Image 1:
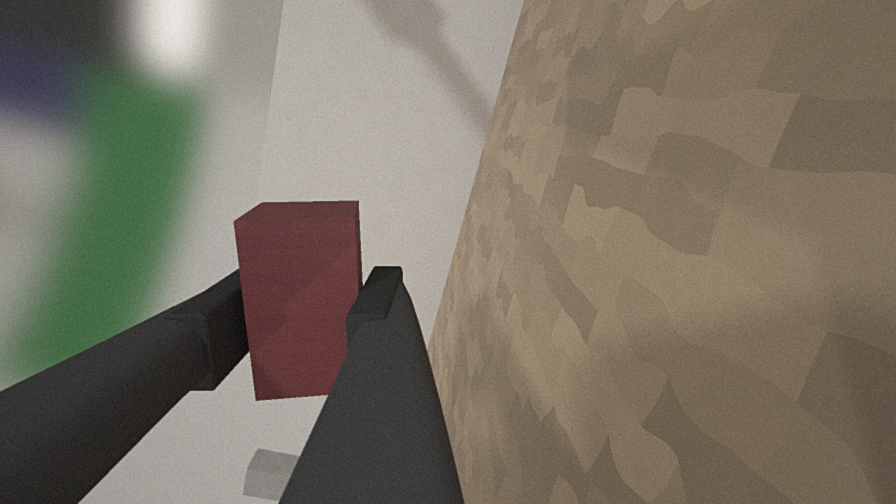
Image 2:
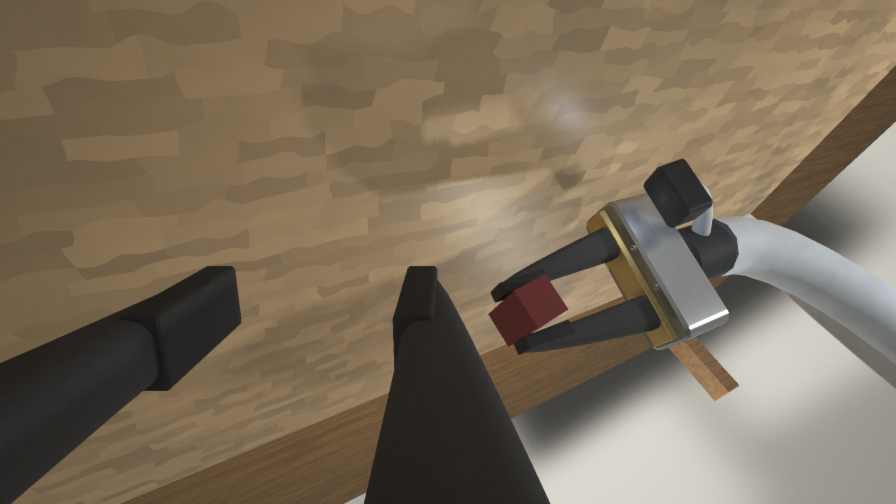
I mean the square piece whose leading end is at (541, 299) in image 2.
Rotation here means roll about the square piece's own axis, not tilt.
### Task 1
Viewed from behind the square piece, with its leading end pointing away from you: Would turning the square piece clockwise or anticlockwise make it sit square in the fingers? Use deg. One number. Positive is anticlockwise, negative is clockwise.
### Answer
9

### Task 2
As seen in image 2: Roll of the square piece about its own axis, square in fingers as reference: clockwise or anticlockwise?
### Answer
anticlockwise
